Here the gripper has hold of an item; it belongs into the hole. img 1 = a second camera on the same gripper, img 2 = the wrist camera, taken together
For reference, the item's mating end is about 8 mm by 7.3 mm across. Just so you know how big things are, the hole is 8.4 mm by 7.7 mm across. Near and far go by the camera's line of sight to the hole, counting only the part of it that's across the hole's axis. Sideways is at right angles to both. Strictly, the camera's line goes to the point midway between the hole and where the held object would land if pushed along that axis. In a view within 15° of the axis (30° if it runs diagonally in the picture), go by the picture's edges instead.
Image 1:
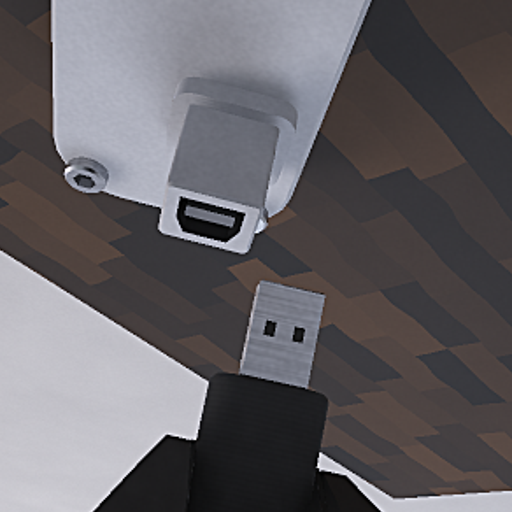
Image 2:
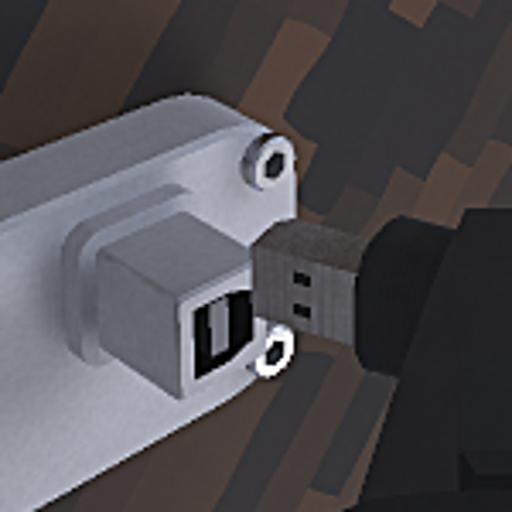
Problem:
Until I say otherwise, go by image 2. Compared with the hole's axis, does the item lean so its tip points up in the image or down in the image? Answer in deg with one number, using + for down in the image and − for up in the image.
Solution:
13
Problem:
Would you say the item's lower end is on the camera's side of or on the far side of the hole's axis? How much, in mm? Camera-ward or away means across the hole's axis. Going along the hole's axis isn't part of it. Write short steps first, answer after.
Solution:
Image 2: tip at [270, 261], hole at [224, 329]
Image 1: tip at [288, 292], hole at [208, 221]
Let g be the gap along the axis, d the offset away from image 2's camera, and s the offset downward in image 2
s ≈ -7.8 mm
In image 2 it looks 0.0 mm out along the axis: 0.77 g + 0.64 d + 0.02 s = 0.0
In image 1 it looks 11.7 mm across the axis (right is positive): -0.74 d - 0.68 s = 11.7
Solving: g = 7.4 mm, d = -8.6 mm
Answer: camera's side, 8.6 mm
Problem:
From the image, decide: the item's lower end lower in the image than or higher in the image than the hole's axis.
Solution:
higher
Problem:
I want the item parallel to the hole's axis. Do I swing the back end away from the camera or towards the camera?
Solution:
towards
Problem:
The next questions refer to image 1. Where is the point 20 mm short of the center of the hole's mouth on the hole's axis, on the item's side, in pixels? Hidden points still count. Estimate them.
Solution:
[175, 360]
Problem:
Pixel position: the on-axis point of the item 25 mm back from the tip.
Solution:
[248, 492]
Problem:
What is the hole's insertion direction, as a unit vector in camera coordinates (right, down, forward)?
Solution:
[0.18, -0.87, 0.47]
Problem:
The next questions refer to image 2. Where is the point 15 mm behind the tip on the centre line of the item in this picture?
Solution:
[409, 299]
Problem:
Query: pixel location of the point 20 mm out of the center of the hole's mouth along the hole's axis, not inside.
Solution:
[361, 416]
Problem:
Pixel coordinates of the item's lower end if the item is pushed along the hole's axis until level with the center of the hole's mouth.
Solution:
[219, 231]
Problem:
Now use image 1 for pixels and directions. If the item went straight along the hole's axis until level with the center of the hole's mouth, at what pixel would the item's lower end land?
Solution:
[297, 242]
